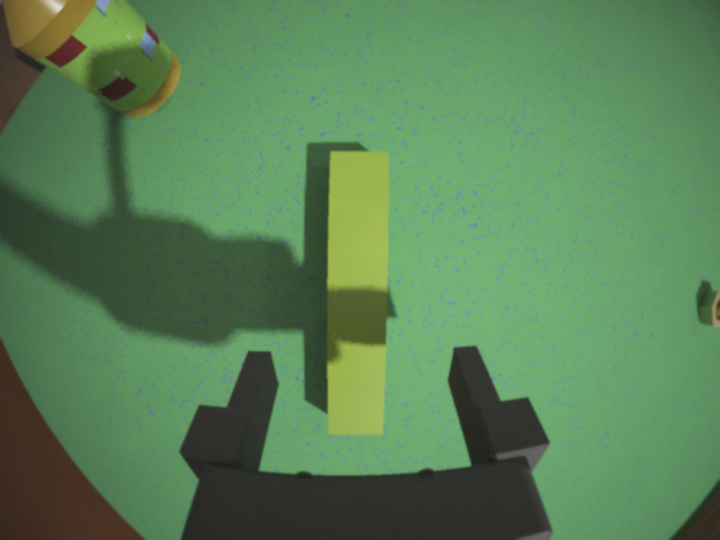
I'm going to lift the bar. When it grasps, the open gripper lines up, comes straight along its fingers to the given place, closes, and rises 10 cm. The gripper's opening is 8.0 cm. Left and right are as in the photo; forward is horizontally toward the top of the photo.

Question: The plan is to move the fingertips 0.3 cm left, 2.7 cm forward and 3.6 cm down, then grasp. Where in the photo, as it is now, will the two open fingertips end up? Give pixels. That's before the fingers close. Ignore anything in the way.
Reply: [285, 299] and [429, 295]

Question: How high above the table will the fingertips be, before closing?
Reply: 0.9 cm

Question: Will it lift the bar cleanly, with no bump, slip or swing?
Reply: Yes

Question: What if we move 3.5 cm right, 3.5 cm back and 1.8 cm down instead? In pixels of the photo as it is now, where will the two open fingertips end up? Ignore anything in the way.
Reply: [353, 418] and [497, 407]

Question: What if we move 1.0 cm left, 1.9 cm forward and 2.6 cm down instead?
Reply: [268, 316] and [420, 314]

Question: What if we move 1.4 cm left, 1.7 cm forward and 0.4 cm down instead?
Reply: [247, 327] and [419, 325]
